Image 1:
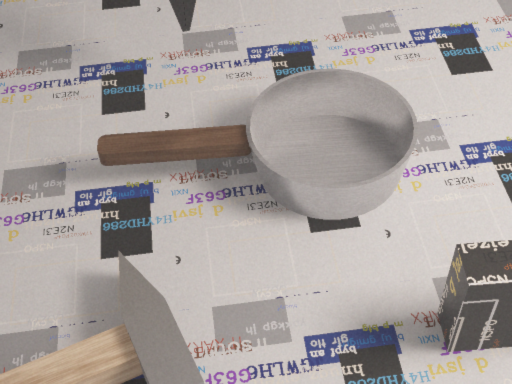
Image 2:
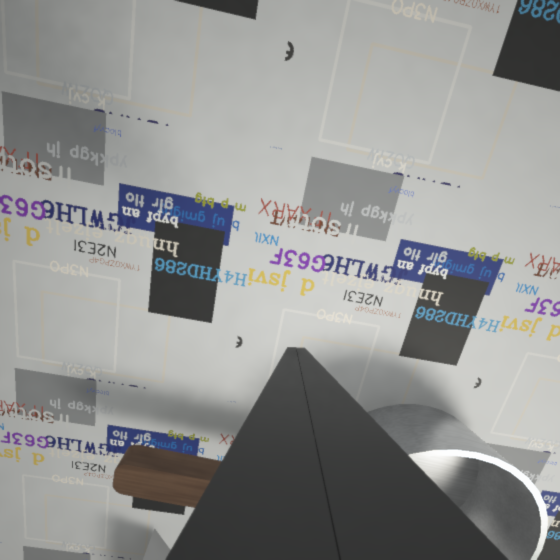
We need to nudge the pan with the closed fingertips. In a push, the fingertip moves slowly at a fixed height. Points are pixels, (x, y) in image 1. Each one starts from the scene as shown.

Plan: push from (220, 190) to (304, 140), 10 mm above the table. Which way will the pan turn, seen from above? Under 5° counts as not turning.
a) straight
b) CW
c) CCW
b

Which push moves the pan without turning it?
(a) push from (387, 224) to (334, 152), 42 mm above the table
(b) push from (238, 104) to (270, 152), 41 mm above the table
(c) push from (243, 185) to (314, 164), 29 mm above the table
(a)
